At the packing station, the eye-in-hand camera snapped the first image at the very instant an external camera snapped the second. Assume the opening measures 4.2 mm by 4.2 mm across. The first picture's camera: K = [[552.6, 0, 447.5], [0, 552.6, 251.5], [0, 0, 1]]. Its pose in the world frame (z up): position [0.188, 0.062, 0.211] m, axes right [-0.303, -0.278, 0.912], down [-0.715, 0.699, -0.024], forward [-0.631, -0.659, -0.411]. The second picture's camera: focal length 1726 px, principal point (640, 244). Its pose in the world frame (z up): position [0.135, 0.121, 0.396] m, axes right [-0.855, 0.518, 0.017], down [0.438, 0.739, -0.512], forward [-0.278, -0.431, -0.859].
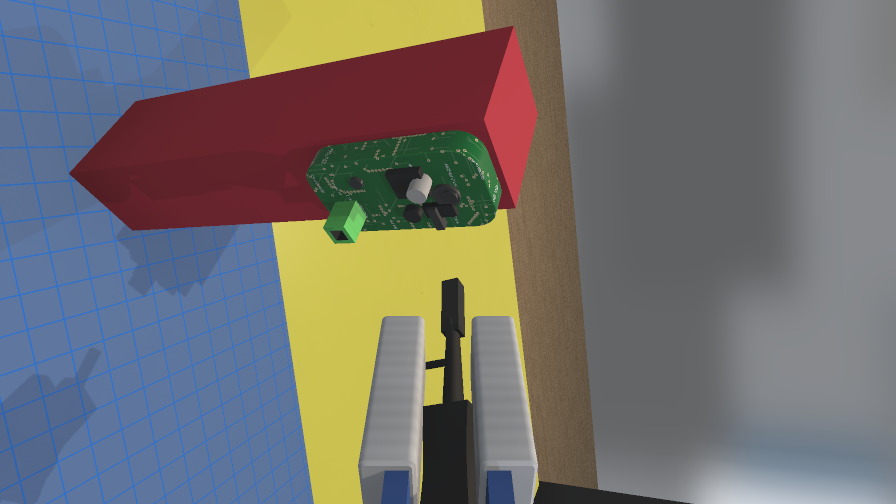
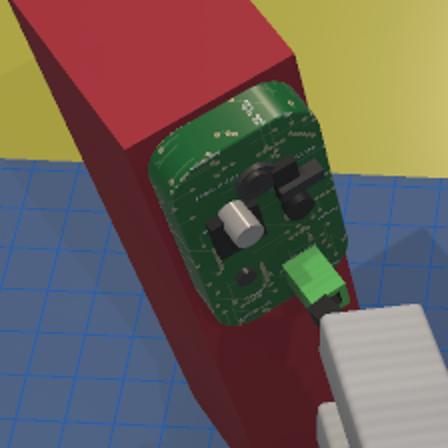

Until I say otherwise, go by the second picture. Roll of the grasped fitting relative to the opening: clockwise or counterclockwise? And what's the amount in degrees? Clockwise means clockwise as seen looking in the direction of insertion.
counterclockwise, 2°
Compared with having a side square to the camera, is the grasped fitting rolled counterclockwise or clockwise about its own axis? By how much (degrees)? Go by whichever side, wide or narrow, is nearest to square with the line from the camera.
Unclear from this view: probably between 47° clockwise and 8° clockwise. I'd look again from closer, or from another side.
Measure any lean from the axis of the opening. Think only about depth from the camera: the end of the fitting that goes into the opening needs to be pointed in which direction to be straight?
Toward the camera
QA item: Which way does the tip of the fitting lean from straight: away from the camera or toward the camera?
The tip leans 12° away from the camera.
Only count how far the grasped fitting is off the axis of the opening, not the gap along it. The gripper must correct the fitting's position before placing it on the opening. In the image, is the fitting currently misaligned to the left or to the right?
To the left
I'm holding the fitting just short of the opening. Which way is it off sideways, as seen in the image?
Left.
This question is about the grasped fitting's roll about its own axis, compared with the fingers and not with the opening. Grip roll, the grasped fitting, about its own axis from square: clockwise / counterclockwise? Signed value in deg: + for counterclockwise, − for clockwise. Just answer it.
22
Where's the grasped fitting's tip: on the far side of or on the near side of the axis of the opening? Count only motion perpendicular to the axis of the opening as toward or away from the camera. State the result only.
near side
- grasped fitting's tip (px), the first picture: (452, 283)
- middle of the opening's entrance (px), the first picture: (339, 235)
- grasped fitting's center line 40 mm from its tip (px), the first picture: (454, 479)
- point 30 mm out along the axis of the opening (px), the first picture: (297, 324)
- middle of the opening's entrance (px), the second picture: (331, 303)
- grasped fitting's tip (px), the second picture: (319, 308)
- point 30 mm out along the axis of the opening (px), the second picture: (423, 421)
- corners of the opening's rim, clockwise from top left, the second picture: (319, 303), (339, 291), (342, 302), (323, 314)
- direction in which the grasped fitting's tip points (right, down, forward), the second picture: [-0.67, -0.50, 0.55]
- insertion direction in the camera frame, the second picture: [-0.61, -0.68, 0.40]
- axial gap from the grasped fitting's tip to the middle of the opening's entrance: 24.9 mm
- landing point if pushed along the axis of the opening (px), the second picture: (234, 198)
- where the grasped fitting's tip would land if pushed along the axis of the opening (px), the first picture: (477, 199)
